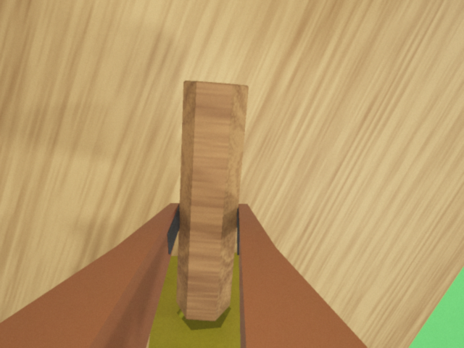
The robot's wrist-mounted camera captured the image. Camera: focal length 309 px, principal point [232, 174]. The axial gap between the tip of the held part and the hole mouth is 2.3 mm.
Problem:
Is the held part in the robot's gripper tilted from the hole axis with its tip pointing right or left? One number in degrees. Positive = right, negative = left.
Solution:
-2.3

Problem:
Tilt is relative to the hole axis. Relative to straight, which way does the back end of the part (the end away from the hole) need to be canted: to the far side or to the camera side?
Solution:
Camera side

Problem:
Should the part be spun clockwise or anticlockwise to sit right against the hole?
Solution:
anticlockwise

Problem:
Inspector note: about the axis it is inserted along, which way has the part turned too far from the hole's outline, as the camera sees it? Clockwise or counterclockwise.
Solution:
clockwise
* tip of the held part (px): [203, 304]
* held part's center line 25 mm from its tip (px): [206, 245]
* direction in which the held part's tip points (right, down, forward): [-0.08, 0.96, 0.26]
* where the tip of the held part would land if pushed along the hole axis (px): [202, 309]
